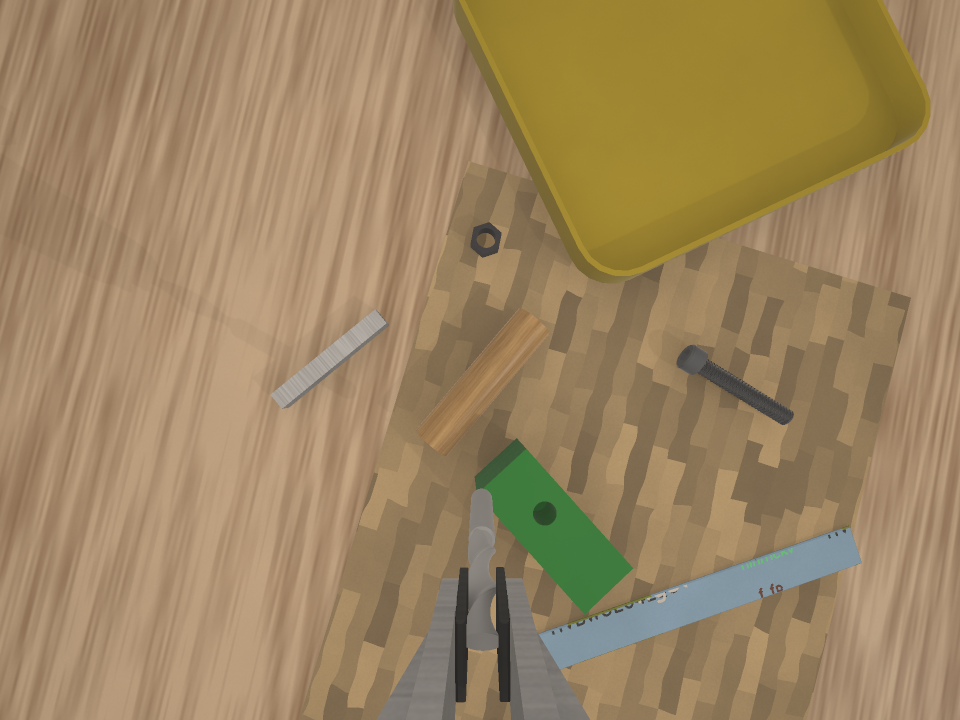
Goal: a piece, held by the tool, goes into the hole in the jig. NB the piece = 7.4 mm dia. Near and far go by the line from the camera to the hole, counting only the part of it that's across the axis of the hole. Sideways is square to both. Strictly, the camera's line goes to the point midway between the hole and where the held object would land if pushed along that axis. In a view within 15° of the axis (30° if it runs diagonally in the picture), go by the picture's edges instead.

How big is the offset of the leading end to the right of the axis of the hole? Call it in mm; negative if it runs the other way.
-19.4
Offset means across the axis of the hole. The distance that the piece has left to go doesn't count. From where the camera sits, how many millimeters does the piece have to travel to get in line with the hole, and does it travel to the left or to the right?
19.4 mm, to the right
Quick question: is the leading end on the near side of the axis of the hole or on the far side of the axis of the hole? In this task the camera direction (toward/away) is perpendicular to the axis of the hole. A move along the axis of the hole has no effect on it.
near side
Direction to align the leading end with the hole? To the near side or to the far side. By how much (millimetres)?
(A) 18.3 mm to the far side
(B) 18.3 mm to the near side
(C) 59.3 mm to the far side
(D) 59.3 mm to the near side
A
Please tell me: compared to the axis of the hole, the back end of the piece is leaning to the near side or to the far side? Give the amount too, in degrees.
2 degrees to the far side
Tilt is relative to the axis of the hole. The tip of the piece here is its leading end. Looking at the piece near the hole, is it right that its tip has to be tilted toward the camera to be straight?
No
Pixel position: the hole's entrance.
(544, 513)
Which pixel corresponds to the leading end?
(481, 498)
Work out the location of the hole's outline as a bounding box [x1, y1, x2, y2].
[533, 501, 556, 525]
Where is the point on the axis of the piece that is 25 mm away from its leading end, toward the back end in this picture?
(481, 525)
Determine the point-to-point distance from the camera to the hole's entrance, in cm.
18.6 cm
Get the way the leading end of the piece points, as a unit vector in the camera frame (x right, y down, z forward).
[0.00, -0.02, 1.00]
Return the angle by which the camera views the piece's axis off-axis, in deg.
18
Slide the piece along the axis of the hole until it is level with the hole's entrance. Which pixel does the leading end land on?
(480, 489)
